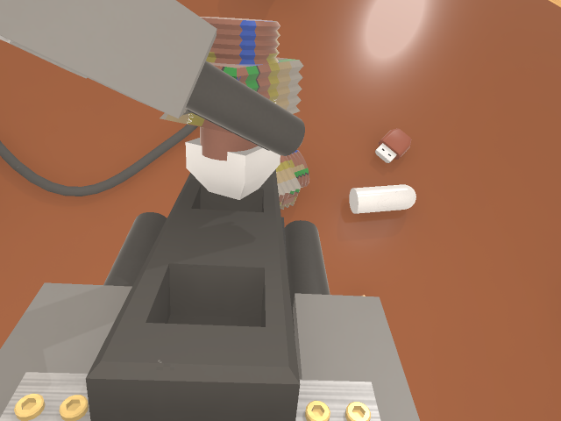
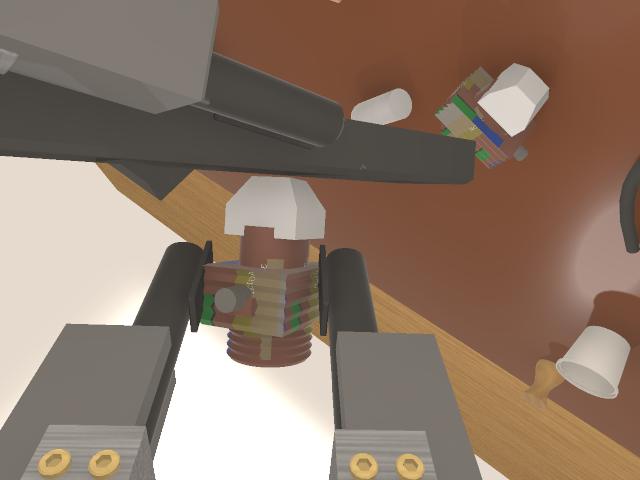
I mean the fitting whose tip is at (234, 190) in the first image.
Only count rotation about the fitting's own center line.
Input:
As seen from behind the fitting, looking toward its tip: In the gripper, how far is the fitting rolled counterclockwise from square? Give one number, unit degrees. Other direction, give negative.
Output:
24
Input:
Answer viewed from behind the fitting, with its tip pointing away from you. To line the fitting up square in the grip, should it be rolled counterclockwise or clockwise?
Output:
clockwise
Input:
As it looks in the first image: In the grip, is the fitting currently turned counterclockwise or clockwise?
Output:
counterclockwise
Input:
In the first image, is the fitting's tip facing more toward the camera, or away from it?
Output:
away
